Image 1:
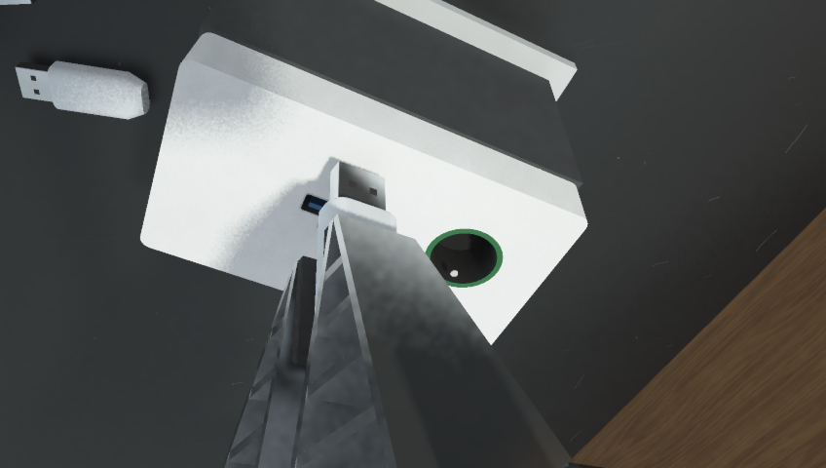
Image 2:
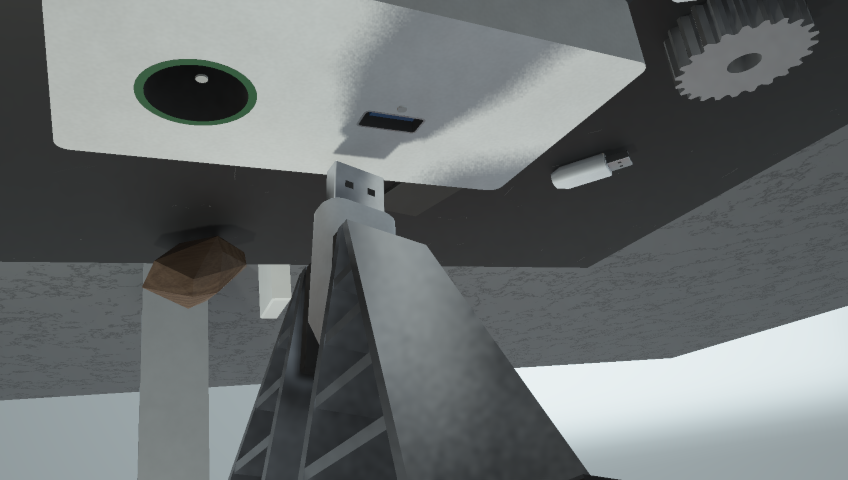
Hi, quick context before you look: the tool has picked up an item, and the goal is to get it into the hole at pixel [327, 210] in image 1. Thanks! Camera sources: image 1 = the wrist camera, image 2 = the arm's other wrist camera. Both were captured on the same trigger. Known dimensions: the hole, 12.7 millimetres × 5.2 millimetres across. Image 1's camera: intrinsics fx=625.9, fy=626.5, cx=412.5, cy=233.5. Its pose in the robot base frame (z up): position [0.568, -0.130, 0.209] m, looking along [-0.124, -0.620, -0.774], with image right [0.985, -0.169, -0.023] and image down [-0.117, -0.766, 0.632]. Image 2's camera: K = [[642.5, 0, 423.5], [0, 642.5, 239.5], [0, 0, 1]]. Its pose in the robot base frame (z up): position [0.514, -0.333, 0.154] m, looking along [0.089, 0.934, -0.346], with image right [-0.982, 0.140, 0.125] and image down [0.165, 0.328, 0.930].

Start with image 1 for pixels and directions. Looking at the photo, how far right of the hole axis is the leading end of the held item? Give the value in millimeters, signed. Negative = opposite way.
5.5
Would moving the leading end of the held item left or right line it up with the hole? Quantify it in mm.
Left, 5.5 mm
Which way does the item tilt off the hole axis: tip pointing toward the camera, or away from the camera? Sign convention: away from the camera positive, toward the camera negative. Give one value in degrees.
-13.9
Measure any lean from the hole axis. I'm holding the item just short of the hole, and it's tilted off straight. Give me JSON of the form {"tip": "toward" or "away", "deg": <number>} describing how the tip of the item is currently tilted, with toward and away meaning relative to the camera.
{"tip": "toward", "deg": 13.9}
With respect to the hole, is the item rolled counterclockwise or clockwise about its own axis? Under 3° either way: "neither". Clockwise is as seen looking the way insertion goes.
Clockwise
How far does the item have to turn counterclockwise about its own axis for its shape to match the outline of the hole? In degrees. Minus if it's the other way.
7.9
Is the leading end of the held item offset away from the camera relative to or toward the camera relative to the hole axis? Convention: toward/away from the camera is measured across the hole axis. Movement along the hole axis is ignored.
Toward
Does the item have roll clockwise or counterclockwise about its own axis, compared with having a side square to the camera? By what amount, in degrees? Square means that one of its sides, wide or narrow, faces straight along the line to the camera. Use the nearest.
Clockwise, 28.6°
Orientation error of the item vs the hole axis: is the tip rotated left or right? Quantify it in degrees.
Left, 7.5°
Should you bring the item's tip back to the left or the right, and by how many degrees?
The right, 7.5°
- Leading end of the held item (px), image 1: (358, 174)
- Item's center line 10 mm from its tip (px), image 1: (358, 208)
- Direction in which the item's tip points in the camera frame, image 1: [-0.05, -0.81, 0.58]
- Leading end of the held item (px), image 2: (355, 174)
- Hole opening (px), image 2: (391, 122)
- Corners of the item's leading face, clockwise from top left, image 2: (335, 159), (384, 177), (374, 188), (326, 171)
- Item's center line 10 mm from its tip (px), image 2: (355, 210)
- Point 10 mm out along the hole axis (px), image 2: (396, 165)
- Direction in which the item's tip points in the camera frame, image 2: [-0.05, -0.81, 0.58]
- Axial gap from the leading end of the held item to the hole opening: 4.2 mm
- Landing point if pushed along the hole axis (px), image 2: (354, 157)
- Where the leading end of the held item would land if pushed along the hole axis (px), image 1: (359, 164)
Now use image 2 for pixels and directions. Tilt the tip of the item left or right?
Left
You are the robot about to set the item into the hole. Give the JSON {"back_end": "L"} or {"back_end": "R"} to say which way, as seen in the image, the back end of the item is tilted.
{"back_end": "L"}
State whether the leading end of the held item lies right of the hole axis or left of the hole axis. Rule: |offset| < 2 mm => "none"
Left
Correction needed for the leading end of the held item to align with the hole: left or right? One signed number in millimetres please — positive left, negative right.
-8.7
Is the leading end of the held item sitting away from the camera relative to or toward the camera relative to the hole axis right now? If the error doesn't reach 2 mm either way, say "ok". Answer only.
Away
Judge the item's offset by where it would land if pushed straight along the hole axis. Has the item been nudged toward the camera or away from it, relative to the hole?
Away from it
